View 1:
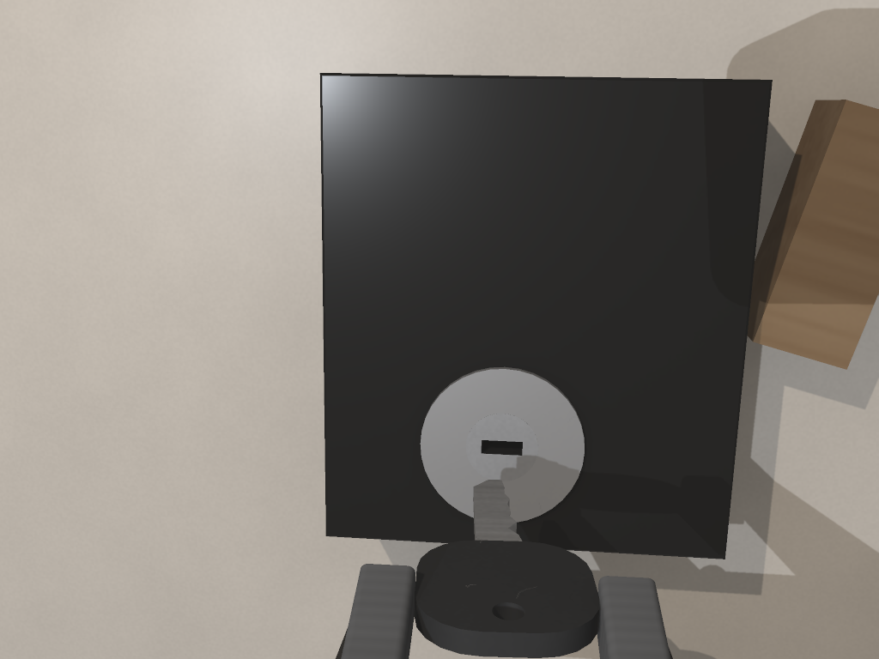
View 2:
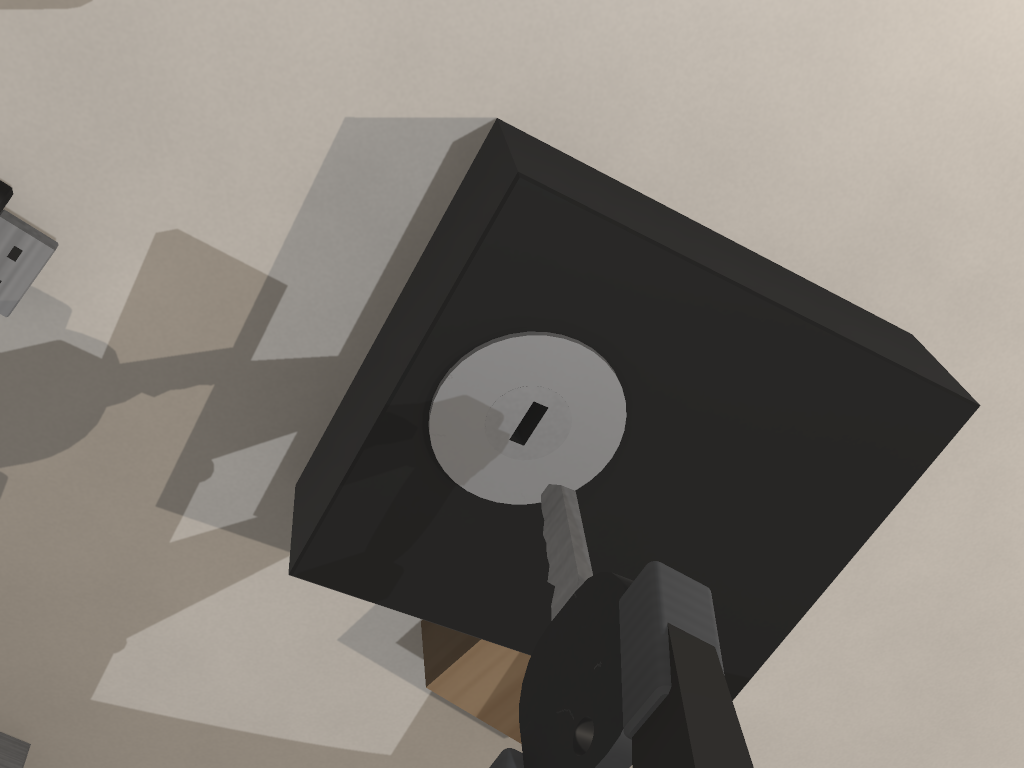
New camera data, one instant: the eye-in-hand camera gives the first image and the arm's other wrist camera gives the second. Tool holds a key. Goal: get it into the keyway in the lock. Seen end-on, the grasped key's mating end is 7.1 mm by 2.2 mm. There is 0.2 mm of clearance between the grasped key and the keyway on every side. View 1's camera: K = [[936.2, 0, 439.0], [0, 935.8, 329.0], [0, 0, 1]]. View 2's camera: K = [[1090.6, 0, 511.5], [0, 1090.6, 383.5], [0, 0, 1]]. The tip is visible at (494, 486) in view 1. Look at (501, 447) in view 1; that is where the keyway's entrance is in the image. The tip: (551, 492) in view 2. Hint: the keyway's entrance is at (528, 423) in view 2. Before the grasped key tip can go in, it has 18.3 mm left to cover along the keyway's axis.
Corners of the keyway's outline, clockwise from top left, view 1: (481, 439), (522, 441), (522, 455), (481, 453)
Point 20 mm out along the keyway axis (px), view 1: (498, 492)
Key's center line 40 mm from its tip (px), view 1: (507, 620)
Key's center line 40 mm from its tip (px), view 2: (595, 735)
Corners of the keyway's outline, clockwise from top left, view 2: (533, 401), (548, 407), (524, 445), (509, 439)
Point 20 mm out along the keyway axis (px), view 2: (549, 503)
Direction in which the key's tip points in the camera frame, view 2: [-0.08, -0.55, 0.83]
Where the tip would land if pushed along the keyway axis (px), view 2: (532, 420)
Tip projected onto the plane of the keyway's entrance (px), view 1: (498, 445)

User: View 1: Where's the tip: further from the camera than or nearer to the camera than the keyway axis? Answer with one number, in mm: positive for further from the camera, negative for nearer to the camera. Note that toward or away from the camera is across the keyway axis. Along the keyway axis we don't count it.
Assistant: -0.3

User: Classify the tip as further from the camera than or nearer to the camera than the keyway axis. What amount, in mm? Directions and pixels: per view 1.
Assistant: Nearer, 0.3 mm

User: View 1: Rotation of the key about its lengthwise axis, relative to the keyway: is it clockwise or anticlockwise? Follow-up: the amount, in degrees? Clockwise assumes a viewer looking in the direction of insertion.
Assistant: 0°

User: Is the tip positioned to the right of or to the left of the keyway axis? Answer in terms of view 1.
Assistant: Left

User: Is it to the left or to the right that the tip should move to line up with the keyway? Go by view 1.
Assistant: Right

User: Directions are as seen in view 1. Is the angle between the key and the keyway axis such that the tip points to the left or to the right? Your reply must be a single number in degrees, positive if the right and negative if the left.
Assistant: -4

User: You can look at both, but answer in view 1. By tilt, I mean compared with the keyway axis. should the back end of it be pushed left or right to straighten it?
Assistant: left

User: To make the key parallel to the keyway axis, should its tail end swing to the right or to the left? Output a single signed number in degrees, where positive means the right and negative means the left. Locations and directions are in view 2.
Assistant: 3

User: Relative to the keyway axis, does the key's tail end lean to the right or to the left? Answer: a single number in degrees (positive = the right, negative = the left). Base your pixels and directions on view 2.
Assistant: -3
